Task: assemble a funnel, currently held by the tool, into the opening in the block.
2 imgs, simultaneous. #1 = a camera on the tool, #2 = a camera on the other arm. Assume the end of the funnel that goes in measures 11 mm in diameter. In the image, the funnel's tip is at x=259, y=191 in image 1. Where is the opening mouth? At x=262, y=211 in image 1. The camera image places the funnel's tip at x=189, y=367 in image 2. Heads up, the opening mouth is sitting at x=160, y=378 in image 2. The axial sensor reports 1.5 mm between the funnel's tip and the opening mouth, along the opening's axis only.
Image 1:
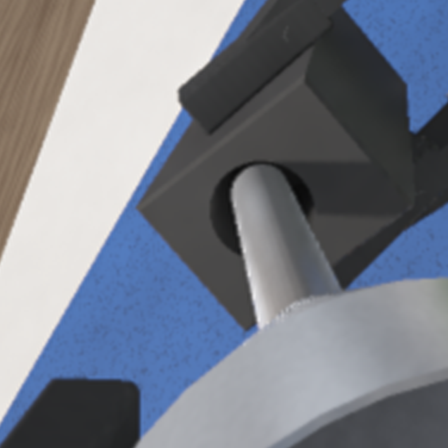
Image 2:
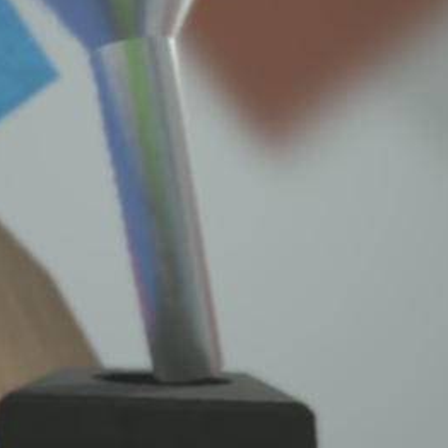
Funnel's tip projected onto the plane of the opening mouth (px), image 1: x=261, y=186
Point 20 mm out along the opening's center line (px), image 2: x=162, y=214
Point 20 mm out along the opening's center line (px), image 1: x=239, y=281
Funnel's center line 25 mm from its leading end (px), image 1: x=289, y=275
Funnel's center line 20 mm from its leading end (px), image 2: x=158, y=199
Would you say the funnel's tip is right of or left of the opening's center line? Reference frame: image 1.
Left
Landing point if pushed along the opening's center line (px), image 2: x=189, y=381
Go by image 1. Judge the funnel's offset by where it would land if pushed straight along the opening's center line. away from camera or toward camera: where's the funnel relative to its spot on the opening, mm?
toward camera, 4 mm
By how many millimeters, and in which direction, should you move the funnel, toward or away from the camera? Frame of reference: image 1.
4 mm away from the camera
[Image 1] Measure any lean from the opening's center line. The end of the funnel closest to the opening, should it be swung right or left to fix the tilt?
It should be swung right.
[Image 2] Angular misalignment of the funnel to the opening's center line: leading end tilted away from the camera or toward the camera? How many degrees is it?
Away, 14°
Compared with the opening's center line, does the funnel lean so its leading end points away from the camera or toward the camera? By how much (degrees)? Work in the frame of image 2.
Away, 14°
